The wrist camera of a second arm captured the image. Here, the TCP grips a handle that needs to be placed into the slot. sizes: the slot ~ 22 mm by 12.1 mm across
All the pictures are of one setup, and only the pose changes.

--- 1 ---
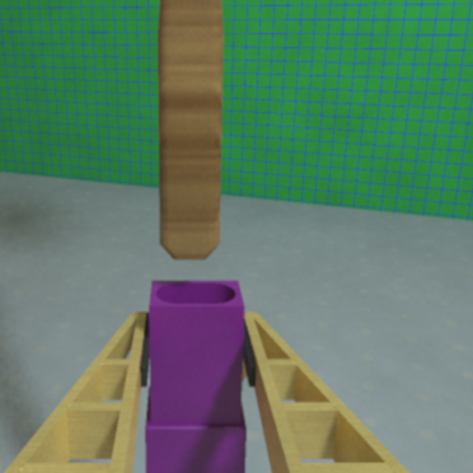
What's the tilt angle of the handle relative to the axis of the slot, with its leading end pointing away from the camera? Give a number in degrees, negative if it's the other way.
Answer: 0
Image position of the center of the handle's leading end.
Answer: (189, 257)
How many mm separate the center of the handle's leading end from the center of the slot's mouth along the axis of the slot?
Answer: 10.4 mm

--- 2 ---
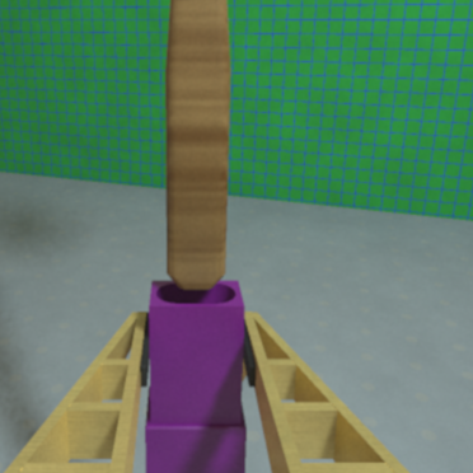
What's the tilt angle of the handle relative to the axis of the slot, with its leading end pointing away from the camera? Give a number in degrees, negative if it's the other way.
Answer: 0
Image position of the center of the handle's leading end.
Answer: (195, 286)
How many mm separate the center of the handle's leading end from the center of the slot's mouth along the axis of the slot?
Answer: 2.1 mm

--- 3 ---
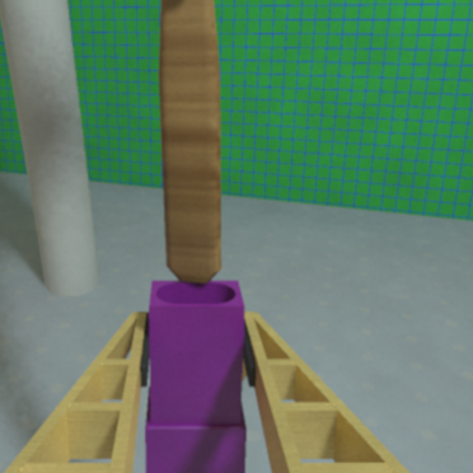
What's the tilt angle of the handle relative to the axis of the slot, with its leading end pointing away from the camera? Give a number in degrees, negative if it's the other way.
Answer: 2
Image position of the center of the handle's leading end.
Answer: (193, 278)
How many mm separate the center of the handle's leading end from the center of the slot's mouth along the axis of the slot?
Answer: 1.0 mm

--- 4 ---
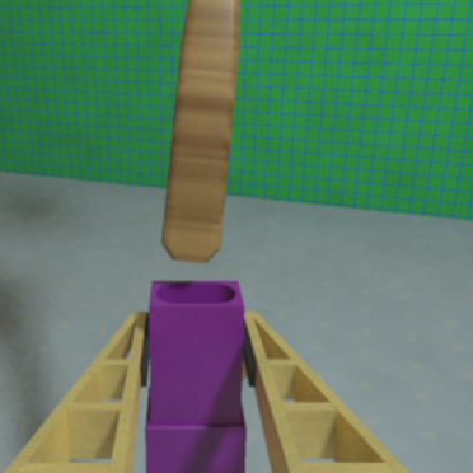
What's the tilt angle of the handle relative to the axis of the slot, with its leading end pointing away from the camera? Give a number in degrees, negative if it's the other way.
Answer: -14
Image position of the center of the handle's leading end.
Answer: (189, 261)
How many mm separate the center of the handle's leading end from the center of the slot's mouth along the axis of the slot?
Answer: 9.4 mm

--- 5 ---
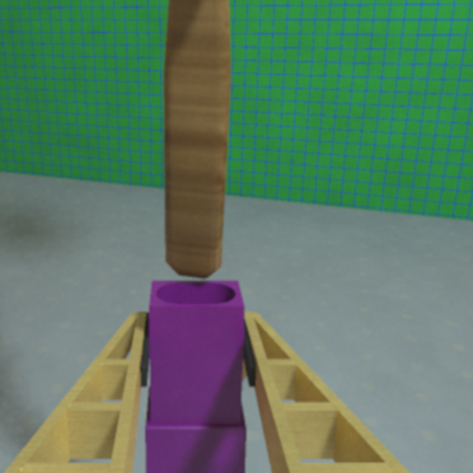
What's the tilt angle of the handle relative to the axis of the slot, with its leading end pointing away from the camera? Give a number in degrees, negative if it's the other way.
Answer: 12
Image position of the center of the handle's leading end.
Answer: (192, 273)
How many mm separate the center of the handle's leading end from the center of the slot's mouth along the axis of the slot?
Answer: 2.9 mm

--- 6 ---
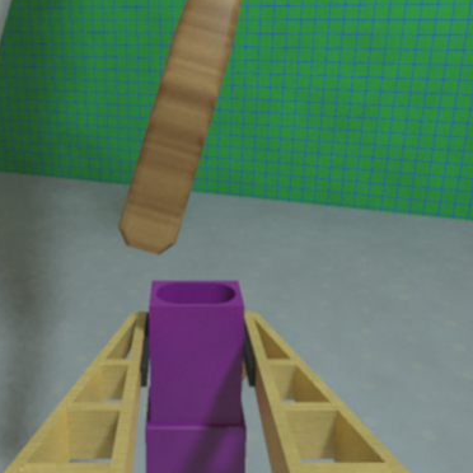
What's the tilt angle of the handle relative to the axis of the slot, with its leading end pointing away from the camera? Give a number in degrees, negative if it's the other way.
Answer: -14
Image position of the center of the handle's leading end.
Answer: (142, 249)
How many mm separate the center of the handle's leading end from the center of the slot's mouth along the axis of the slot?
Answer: 13.1 mm
